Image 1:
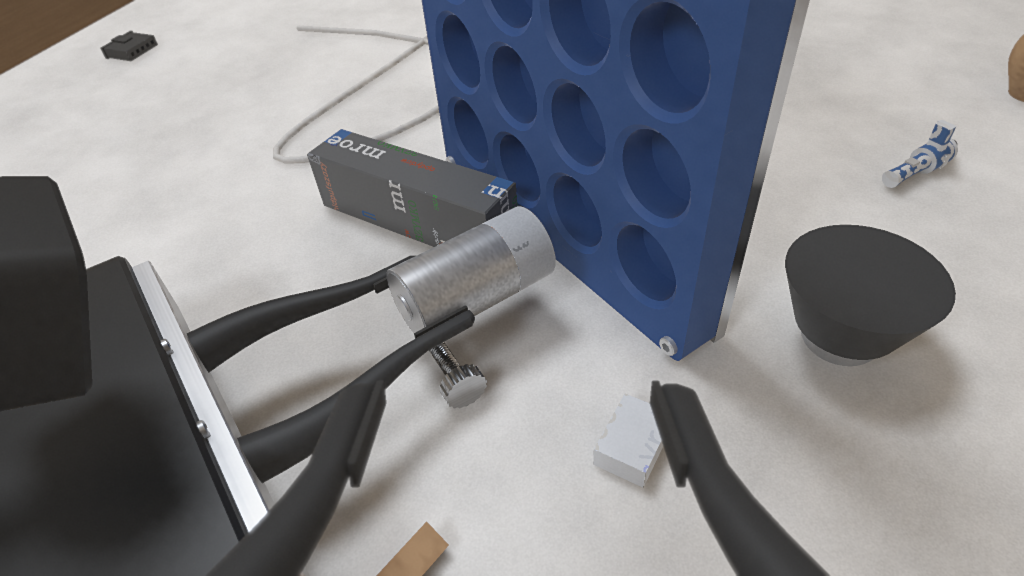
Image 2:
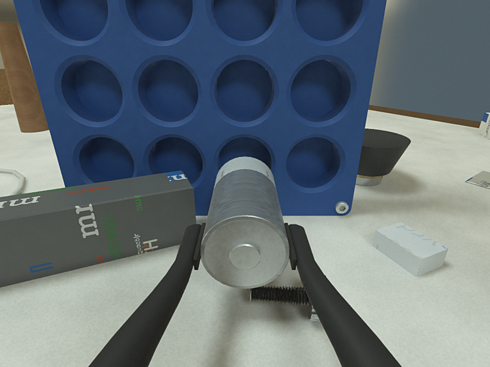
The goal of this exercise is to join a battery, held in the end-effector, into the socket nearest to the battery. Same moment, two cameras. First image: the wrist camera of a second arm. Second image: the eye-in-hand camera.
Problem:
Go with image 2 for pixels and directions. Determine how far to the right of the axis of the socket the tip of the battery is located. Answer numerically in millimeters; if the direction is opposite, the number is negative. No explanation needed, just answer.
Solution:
+0.3
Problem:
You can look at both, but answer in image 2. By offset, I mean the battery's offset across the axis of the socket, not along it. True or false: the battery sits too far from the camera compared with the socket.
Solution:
True
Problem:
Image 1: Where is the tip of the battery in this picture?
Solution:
(533,240)
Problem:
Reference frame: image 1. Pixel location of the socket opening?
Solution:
(572,214)
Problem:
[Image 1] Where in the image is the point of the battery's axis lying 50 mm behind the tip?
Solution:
(406,306)
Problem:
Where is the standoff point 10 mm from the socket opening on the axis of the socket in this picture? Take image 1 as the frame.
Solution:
(550,225)
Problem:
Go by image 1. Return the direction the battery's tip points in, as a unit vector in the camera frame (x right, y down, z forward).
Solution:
[0.81, -0.45, 0.38]
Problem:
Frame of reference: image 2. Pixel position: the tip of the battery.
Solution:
(244,184)
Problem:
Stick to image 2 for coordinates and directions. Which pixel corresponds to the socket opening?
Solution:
(244,165)
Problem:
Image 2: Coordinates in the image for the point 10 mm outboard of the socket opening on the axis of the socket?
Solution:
(244,172)
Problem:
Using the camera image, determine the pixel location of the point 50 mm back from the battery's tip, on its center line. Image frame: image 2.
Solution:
(245,255)
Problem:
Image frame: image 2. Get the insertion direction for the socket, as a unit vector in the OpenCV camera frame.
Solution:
[0.00, -0.41, 0.91]
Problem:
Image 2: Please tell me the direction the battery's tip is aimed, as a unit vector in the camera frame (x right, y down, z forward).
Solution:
[0.00, -0.41, 0.91]
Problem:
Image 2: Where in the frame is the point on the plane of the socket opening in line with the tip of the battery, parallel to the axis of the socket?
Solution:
(244,169)
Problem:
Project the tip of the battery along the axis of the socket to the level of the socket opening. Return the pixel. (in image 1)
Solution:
(573,220)
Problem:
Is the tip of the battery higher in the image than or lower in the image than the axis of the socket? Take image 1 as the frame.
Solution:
Lower
